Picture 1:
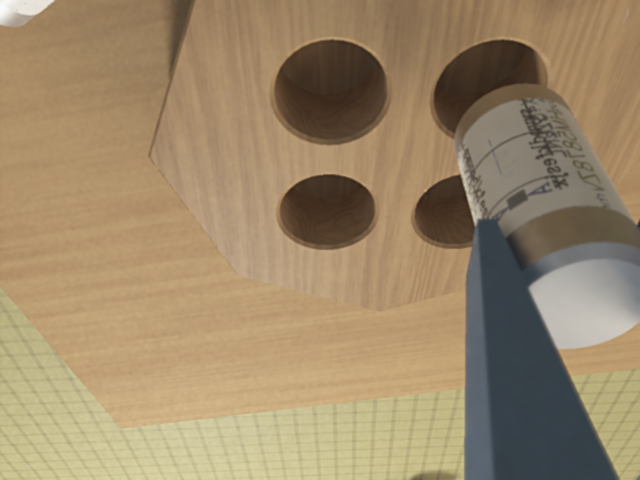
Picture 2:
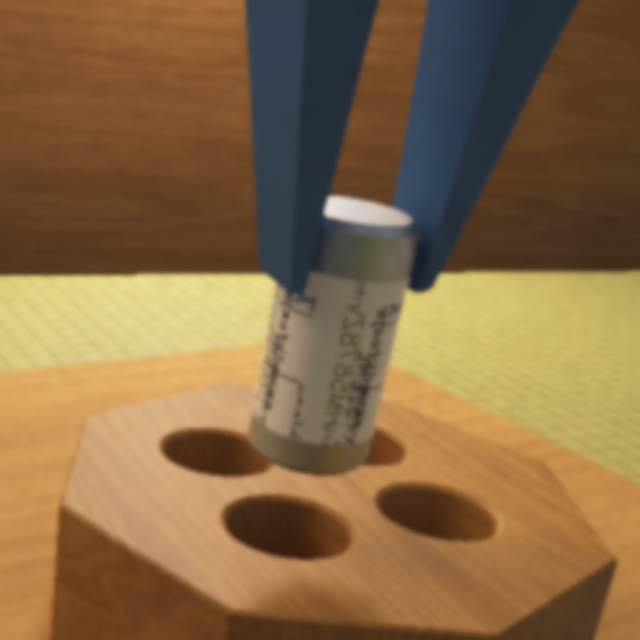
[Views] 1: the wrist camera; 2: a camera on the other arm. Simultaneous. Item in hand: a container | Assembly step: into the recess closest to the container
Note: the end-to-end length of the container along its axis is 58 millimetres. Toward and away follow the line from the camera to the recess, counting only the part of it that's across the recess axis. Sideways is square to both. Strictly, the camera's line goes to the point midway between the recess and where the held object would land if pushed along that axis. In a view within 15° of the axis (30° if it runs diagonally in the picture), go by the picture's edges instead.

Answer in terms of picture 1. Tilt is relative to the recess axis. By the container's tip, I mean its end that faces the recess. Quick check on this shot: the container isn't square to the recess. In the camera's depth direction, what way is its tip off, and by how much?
Away from the camera, 2°
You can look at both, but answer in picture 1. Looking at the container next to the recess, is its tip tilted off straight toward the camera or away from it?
Its tip is tilted off away from the camera.
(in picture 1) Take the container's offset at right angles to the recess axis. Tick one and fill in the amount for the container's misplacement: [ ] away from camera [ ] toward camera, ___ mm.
Toward camera, 2.1 mm
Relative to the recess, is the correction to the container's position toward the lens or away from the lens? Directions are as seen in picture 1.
Away from the lens
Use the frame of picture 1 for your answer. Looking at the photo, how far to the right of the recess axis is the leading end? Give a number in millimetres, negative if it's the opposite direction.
1.0
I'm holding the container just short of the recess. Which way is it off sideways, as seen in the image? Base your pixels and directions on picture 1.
Right.
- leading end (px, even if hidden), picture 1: (510,131)
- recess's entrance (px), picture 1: (491,94)
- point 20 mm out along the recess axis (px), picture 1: (508,137)
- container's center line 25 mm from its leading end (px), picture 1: (536,193)
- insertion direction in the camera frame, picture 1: [-0.02, -0.71, 0.71]
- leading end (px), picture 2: (306,452)
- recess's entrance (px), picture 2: (288,525)
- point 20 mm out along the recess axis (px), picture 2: (300,451)
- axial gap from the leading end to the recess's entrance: 20.8 mm
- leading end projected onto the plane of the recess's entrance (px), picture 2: (293,529)
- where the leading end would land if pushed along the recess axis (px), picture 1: (491,87)
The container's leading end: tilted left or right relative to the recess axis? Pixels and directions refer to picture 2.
left
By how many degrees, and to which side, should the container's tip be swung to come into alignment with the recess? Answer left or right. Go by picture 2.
2 degrees, right
